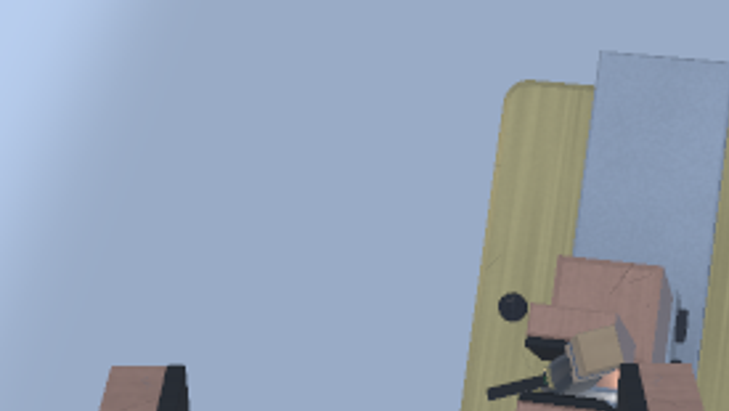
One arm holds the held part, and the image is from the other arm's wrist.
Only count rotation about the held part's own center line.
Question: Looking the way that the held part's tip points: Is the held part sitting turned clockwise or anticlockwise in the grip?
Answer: clockwise
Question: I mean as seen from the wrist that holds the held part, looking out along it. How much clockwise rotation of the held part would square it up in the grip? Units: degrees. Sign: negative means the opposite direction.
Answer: -22
